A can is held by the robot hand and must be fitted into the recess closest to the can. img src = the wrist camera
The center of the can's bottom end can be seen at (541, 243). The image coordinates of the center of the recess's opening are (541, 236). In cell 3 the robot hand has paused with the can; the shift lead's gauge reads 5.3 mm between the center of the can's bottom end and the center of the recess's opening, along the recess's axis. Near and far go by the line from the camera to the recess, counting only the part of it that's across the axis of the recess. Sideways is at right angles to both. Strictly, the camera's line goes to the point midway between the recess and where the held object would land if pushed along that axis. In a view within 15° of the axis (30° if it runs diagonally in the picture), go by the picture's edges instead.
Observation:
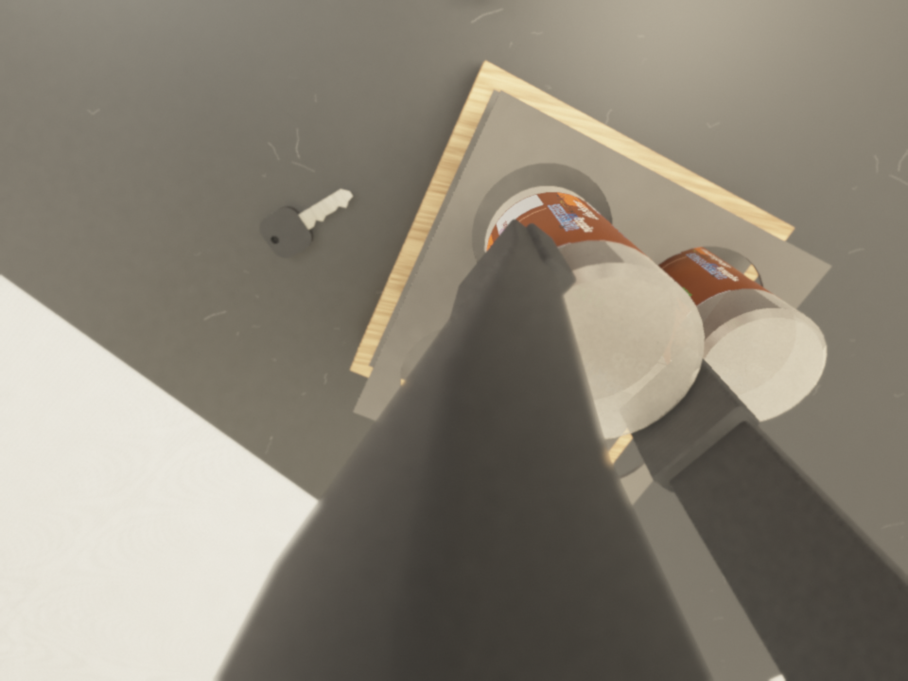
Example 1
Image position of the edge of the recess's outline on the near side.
(509, 173)
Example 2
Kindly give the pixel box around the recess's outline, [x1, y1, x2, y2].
[471, 162, 612, 301]
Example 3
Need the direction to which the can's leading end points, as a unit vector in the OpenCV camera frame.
[0.01, -0.44, 0.90]
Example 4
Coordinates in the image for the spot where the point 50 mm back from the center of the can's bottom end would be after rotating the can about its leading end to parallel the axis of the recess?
(569, 298)
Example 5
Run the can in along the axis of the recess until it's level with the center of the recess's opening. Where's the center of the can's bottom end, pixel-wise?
(539, 239)
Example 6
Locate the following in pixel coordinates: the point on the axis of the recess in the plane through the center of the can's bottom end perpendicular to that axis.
(544, 240)
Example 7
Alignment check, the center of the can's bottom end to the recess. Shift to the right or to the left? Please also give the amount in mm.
Right, 1.2 mm
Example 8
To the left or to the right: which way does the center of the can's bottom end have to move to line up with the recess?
Right
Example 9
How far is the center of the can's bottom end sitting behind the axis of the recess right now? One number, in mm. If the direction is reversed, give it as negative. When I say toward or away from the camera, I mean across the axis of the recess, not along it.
0.7
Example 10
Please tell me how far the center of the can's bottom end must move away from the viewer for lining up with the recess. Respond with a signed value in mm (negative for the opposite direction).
-0.7
